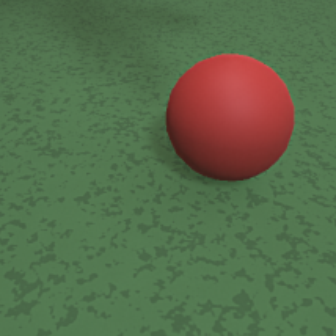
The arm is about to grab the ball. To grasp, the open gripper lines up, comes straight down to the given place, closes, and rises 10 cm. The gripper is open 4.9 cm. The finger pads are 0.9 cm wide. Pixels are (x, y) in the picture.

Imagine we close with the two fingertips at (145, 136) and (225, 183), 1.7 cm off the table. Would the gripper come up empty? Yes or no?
Yes
